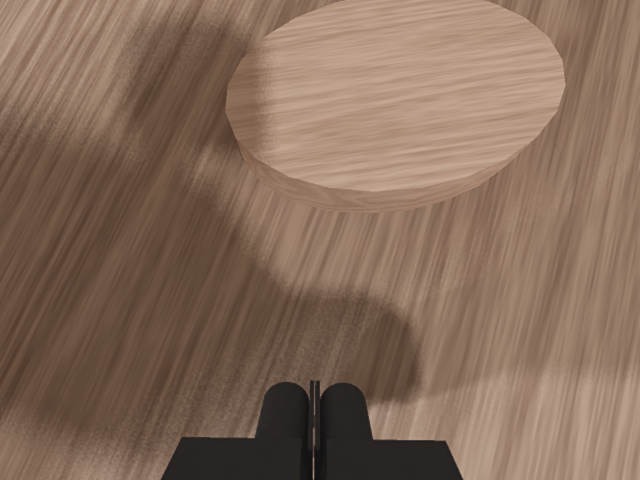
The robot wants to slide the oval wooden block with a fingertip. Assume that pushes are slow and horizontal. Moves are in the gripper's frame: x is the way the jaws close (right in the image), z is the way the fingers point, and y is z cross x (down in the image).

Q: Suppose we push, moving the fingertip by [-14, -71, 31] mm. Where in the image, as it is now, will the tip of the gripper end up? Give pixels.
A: [272, 134]

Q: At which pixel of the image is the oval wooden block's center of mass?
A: [391, 104]

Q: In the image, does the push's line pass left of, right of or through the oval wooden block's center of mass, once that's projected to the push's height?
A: Left of it

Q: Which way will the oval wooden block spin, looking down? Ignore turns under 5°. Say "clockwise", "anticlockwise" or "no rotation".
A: clockwise

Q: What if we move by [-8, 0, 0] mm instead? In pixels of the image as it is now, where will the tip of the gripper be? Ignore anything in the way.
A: [281, 413]

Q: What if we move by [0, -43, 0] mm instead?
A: [317, 248]

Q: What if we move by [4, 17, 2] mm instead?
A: [330, 466]

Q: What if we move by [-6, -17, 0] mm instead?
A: [292, 351]
